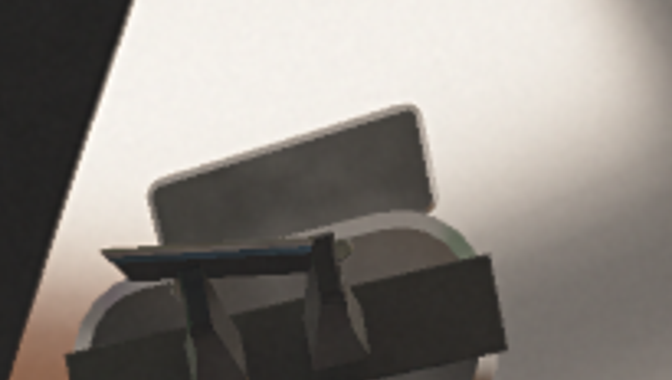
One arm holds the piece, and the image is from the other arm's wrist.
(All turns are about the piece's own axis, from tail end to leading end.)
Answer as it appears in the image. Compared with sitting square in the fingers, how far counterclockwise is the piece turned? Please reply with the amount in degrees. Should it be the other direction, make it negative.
-11
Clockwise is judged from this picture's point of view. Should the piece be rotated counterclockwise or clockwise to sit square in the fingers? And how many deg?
counterclockwise, 11 degrees
